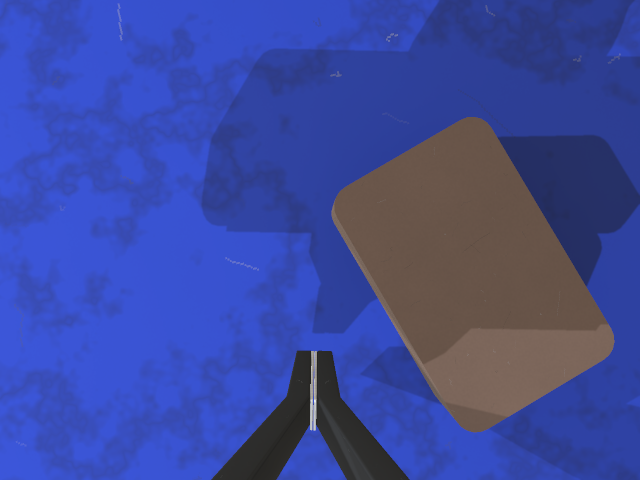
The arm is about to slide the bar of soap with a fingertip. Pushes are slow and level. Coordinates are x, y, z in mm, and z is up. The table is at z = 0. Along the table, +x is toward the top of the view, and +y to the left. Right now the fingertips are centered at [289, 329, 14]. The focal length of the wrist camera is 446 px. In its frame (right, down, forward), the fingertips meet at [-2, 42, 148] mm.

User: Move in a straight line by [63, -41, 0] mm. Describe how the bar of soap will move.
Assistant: It slides, and turns clockwise by about 40° (seen from above).

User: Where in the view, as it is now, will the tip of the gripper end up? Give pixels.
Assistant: [436, 178]

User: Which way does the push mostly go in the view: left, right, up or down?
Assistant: up

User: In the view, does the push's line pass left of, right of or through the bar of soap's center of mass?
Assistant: Left of it

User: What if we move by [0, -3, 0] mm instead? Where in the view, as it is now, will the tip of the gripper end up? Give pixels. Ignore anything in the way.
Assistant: [323, 365]

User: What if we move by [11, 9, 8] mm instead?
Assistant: [284, 336]

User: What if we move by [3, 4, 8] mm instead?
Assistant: [301, 362]
